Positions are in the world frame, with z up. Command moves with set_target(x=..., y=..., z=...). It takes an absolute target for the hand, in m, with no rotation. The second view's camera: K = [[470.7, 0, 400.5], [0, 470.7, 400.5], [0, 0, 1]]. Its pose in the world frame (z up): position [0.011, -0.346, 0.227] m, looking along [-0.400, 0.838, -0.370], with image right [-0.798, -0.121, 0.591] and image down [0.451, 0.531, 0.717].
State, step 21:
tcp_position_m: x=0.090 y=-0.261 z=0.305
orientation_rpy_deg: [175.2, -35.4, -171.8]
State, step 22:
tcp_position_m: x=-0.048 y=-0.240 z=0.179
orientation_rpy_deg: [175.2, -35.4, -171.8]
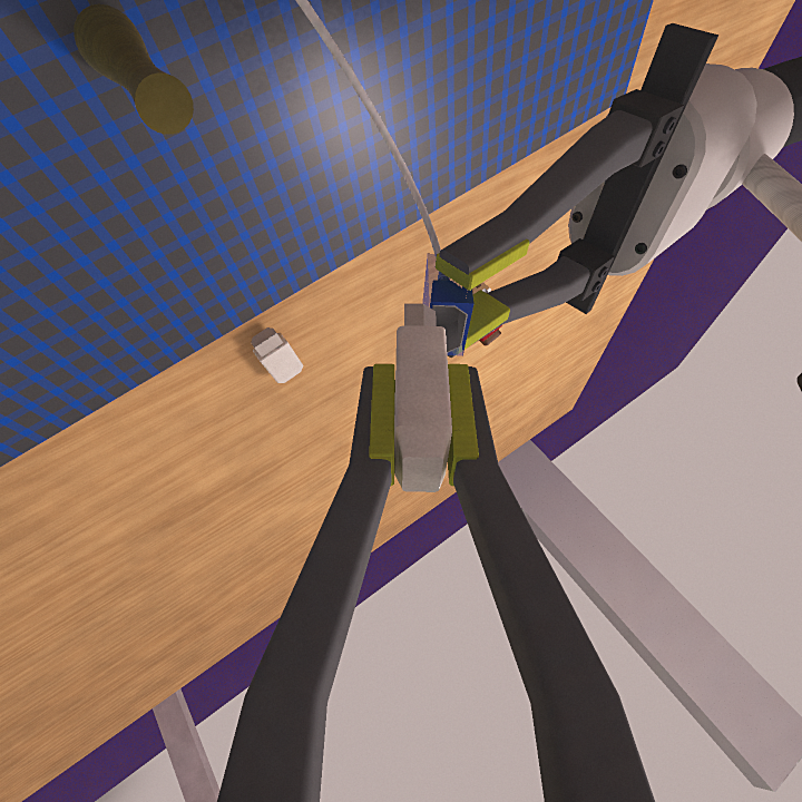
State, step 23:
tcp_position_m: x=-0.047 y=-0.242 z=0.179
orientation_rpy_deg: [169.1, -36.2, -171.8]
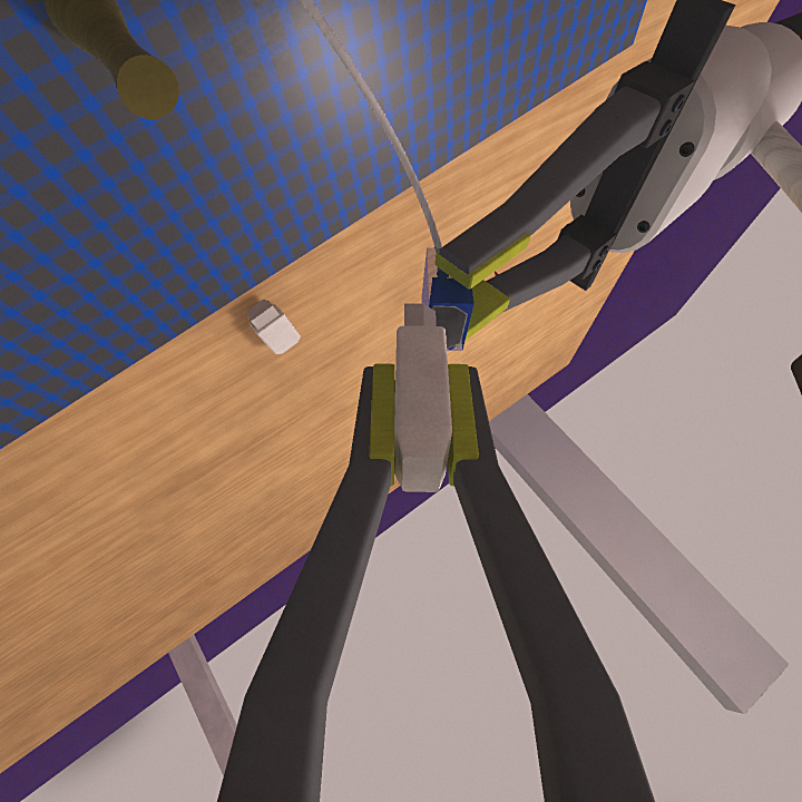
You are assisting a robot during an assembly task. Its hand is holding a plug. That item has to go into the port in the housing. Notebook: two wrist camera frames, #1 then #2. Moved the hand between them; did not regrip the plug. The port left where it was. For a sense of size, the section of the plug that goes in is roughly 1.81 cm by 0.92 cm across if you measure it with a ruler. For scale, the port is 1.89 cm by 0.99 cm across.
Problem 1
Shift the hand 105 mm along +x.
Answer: set_target(x=0.058, y=-0.242, z=0.179)
